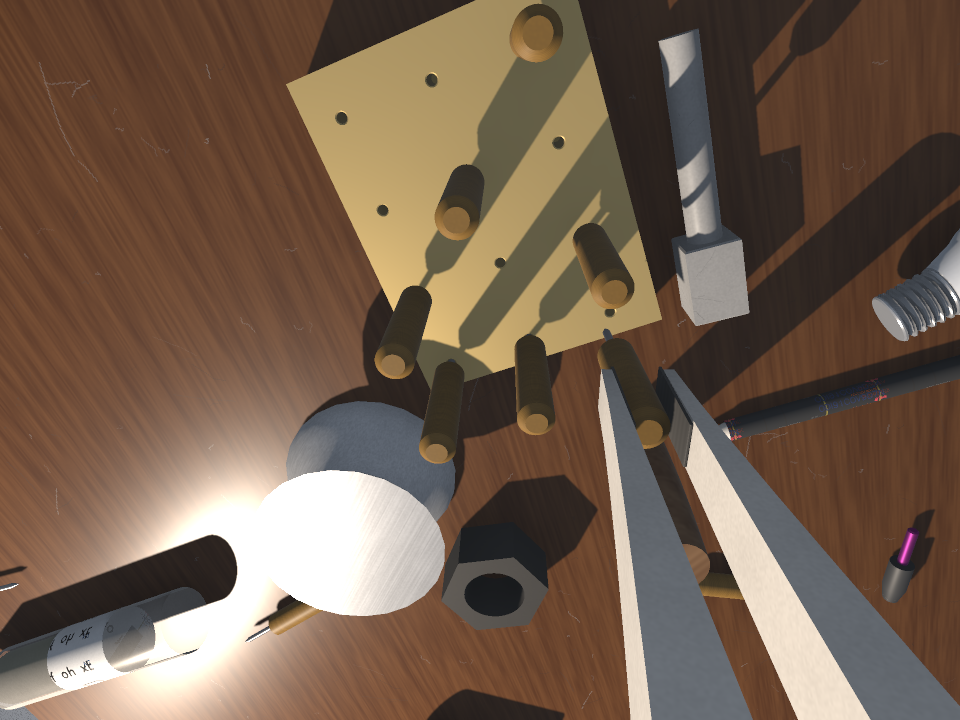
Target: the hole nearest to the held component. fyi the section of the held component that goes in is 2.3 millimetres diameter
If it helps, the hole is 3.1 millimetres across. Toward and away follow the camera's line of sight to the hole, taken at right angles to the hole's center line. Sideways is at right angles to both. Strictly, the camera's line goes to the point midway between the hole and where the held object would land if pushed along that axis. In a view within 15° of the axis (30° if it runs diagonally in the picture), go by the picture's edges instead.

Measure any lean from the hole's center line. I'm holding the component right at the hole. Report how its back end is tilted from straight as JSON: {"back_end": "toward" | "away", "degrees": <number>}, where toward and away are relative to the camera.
{"back_end": "toward", "degrees": 5}
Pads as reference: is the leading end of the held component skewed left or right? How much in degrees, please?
1° right
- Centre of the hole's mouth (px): [610, 312]
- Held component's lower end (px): [605, 328]
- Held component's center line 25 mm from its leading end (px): [617, 359]
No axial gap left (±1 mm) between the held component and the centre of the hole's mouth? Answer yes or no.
No
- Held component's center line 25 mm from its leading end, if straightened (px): [619, 367]
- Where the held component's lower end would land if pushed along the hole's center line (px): [599, 313]
